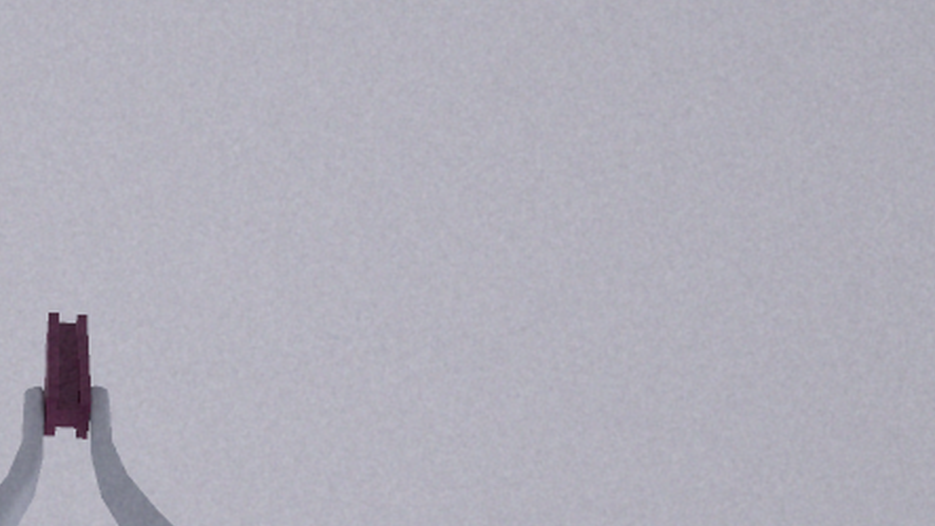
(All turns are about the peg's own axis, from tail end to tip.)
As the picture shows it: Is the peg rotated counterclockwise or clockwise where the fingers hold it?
clockwise
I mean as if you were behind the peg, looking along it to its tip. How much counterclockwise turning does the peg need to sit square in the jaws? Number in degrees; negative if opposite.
5.8
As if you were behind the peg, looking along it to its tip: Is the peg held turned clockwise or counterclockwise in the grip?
clockwise
